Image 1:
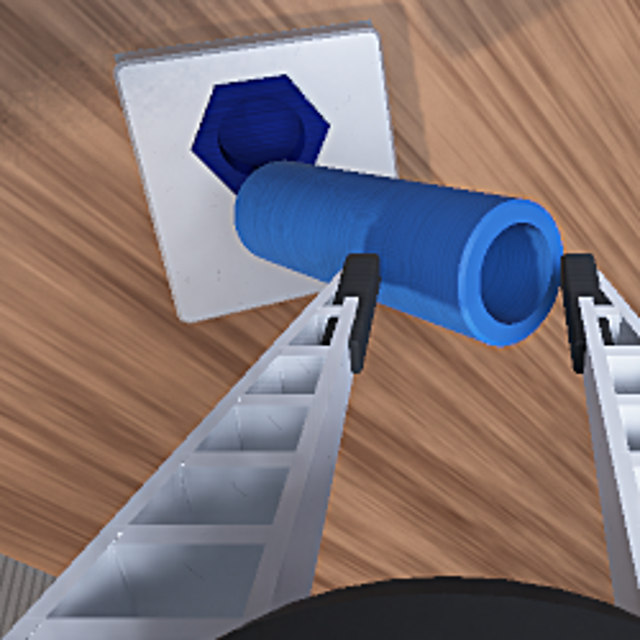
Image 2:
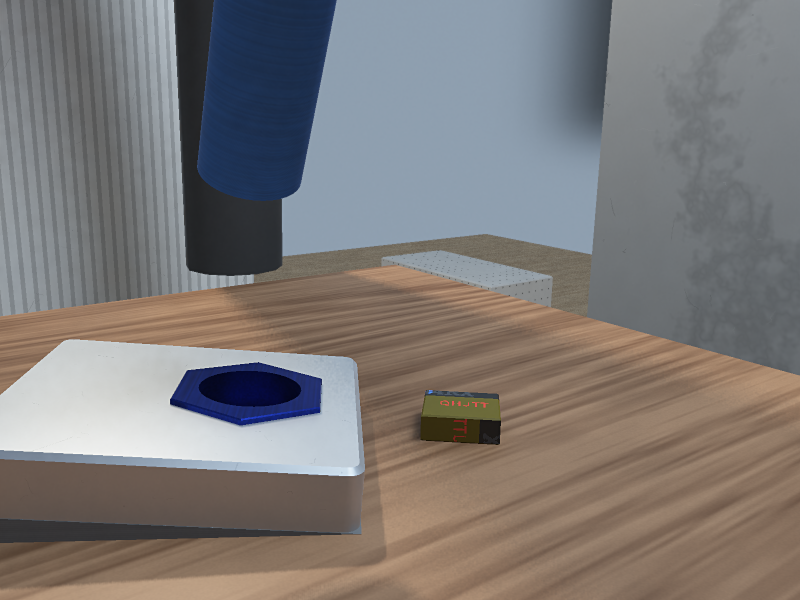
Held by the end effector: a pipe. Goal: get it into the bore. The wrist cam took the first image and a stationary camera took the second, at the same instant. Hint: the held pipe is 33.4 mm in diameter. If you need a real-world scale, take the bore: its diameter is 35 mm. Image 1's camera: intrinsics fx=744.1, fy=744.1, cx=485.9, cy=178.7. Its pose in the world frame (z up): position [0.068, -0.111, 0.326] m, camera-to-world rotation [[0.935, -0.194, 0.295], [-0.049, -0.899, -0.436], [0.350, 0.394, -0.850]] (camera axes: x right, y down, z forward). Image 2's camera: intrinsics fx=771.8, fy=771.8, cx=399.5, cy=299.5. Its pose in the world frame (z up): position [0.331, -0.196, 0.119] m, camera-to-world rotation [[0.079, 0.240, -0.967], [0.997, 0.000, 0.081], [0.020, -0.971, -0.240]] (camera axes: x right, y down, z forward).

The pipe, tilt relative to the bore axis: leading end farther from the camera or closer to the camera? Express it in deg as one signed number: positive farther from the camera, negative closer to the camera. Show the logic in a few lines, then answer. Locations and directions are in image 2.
If it were straight, the pipe would be seen about 85° from end-on
It's seen about 60° from end-on
Its tail end leans 85 - 60 = 25° closer to the camera, so its leading end points farther from the camera
=> 25
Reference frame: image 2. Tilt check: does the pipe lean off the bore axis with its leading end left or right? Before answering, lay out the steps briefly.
Leading end at x=250, y=172
50 mm back along its center line: x=272, y=20
If it were straight, that would be at x=257, y=9
The difference has a component of 15.2 px right
At about 3.43 px/mm, that's 15.2 / 3.43 = 4.4 mm
Its tail end leans asin(4.4 / 50) = 5° that way, so its leading end points left
=> left
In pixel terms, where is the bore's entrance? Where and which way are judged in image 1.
x=262, y=138
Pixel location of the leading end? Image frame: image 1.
x=282, y=211
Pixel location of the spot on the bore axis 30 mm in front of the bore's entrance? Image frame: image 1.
x=269, y=160
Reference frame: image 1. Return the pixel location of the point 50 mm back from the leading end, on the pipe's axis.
x=368, y=234
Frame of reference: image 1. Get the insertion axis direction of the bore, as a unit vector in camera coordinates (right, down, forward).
[-0.35, -0.33, 0.88]
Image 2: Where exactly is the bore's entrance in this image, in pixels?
x=250, y=387
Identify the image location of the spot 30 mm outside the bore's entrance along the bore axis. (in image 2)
x=254, y=304
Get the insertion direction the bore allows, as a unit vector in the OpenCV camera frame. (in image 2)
[-0.09, 0.97, 0.23]
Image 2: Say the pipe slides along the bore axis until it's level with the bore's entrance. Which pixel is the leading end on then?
x=239, y=386
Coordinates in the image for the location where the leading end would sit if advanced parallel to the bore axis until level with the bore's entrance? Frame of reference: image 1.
x=263, y=146
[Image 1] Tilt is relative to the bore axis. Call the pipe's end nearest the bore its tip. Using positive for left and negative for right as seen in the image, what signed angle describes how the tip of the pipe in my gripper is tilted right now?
24°
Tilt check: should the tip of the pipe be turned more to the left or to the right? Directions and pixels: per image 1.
right
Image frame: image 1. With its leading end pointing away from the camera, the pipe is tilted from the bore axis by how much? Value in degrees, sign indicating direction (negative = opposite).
6
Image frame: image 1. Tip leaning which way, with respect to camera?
Away from the camera.
